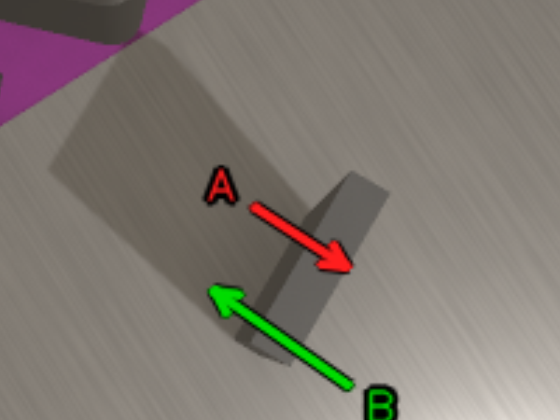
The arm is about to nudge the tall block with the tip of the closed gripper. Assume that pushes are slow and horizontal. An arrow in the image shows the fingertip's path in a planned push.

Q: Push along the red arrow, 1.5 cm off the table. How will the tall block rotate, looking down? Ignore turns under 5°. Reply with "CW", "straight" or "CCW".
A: CW
